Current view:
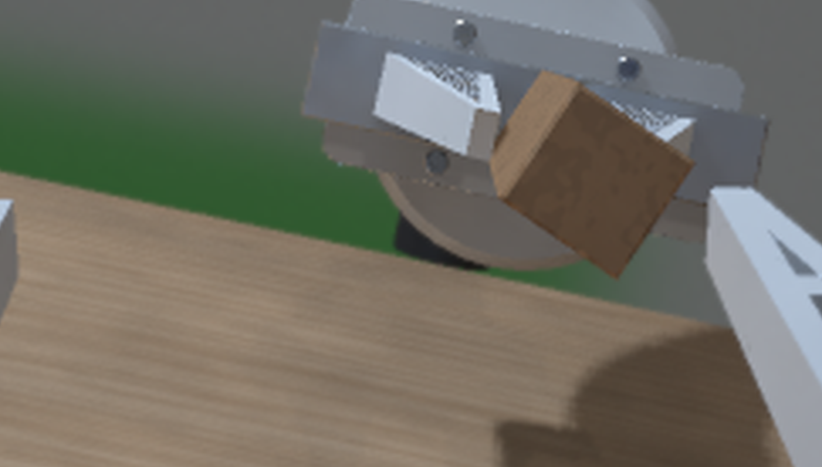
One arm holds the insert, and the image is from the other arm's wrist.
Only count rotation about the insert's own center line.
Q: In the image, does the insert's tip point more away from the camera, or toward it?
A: Toward

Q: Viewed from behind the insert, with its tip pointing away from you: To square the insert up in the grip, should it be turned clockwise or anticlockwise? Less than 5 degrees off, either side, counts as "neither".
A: Clockwise
